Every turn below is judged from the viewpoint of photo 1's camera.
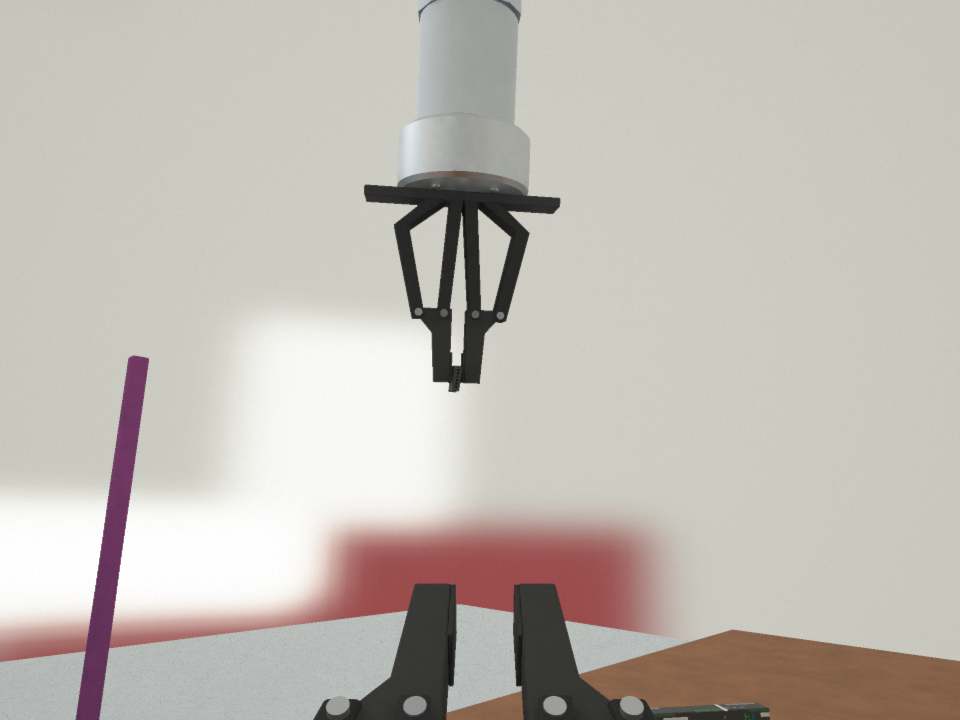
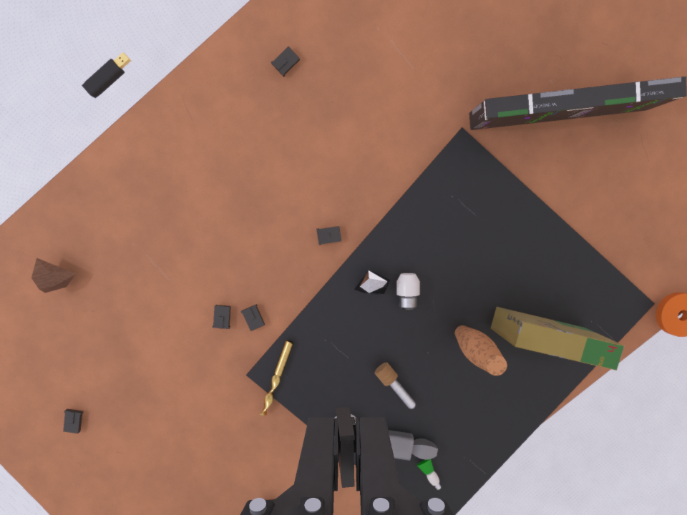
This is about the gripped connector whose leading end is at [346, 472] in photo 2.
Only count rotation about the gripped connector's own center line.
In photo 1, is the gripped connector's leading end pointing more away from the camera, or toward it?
Toward

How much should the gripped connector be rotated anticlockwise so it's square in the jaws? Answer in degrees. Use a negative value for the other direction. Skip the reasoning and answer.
6
